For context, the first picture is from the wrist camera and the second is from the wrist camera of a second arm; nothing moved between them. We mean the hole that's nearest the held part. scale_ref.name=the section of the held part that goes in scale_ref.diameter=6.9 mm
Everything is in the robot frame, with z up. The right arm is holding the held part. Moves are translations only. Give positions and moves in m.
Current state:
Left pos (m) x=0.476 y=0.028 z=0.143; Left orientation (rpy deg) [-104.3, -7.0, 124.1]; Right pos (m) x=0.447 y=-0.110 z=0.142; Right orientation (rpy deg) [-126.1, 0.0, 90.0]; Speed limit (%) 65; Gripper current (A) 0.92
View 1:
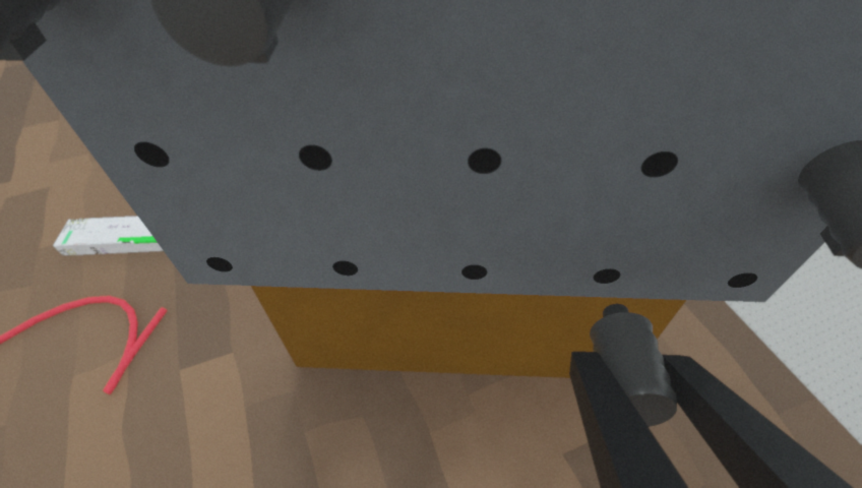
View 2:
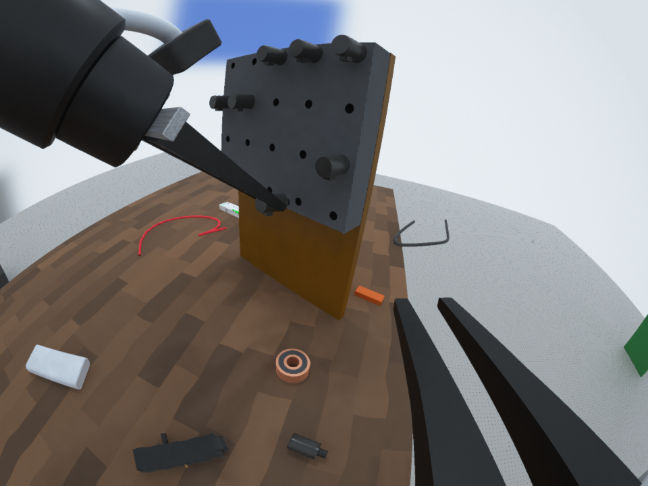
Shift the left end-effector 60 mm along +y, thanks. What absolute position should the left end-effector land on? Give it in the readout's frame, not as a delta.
x=0.476 y=0.088 z=0.143
